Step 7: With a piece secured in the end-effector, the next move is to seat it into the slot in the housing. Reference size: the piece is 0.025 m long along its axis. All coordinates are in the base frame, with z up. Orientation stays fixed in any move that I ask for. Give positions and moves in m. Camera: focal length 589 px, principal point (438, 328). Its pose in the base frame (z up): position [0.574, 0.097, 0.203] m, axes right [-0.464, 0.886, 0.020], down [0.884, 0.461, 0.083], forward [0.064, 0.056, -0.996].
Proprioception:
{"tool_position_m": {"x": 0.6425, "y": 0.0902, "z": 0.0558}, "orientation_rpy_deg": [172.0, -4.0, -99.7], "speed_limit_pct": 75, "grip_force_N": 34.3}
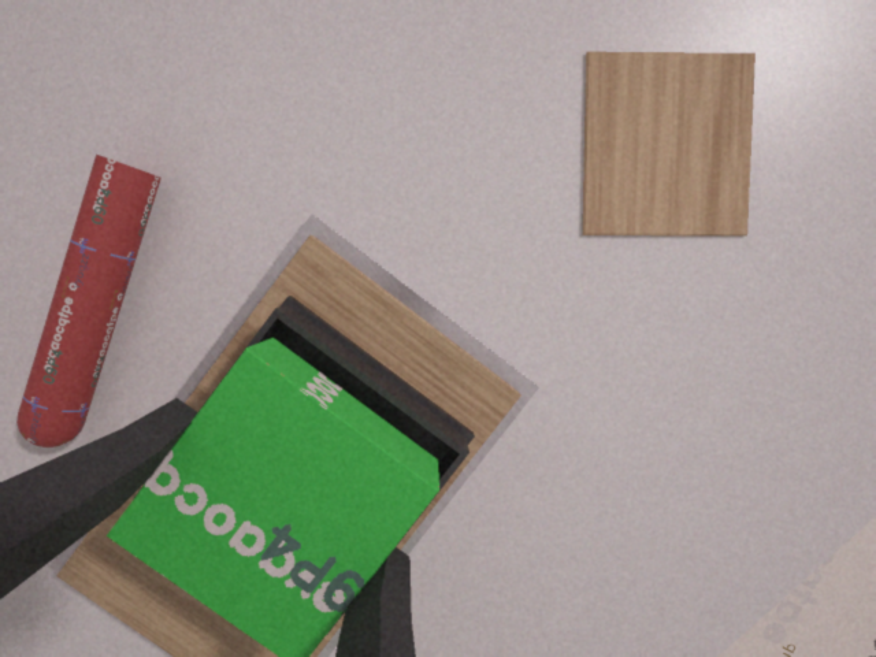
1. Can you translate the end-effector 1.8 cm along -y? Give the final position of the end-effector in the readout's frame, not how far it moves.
{"x": 0.6425, "y": 0.0722, "z": 0.0558}
